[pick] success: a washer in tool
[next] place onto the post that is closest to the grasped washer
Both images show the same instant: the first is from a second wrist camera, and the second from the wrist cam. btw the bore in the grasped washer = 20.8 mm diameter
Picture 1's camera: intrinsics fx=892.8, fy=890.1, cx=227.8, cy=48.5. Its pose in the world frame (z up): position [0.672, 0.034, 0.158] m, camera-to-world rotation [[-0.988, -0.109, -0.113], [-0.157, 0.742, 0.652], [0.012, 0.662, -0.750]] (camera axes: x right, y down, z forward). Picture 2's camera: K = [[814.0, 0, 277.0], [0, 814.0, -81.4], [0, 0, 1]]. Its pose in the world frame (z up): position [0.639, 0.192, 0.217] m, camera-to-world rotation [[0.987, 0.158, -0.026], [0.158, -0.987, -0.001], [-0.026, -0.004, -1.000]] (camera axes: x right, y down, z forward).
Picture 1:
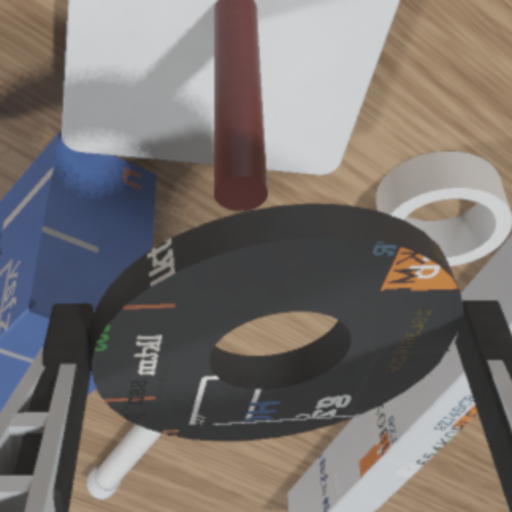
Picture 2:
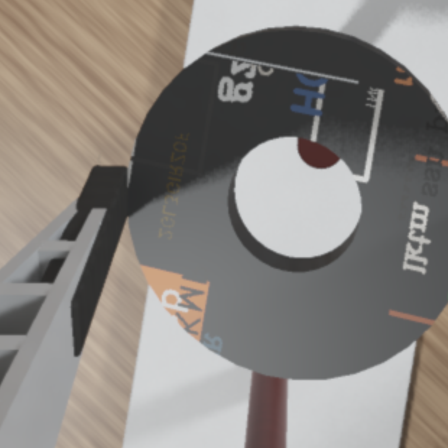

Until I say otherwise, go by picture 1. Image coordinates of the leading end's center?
x=273, y=318

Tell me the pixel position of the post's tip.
x=240, y=194

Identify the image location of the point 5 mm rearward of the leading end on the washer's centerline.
x=279, y=348

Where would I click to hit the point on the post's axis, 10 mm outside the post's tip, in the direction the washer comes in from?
x=242, y=242

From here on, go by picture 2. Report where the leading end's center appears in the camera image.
x=298, y=192

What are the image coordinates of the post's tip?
x=320, y=145

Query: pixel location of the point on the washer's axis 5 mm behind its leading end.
x=294, y=203

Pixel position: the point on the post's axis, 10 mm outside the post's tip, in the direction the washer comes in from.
x=322, y=160

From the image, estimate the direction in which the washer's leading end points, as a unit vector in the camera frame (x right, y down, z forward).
[0.16, 0.01, 0.99]

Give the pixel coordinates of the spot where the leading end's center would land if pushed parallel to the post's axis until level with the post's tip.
x=298, y=150

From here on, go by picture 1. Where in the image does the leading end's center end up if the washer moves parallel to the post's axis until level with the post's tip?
x=266, y=190

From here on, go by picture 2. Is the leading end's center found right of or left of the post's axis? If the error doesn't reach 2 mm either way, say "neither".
Left

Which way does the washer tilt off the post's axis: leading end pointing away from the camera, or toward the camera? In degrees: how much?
0°

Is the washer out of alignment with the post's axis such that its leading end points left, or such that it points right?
Right

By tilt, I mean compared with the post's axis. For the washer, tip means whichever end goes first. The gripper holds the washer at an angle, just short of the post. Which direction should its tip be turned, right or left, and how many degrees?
Left, 7 degrees

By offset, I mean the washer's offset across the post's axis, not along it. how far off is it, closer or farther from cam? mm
farther, 0.8 mm

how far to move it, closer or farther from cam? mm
closer, 0.8 mm
